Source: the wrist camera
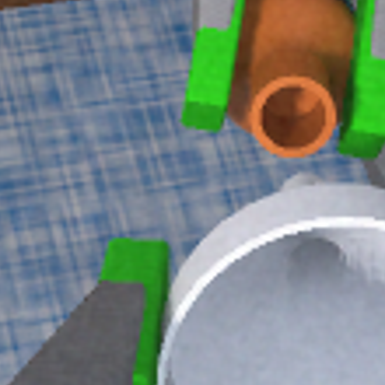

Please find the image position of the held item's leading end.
(304, 198)

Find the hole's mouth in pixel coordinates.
(293, 117)

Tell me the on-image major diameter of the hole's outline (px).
66 px

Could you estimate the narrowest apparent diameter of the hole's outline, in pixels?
63 px

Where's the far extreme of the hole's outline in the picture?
(296, 148)

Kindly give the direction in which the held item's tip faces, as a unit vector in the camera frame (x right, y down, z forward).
[0.00, -0.38, 0.92]

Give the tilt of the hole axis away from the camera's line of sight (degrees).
16°

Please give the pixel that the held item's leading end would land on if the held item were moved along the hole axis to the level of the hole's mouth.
(298, 141)

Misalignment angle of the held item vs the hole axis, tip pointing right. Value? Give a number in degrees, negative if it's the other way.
-1

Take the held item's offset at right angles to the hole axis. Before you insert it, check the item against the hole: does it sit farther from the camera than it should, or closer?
Farther

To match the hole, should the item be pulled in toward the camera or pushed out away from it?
Pulled in
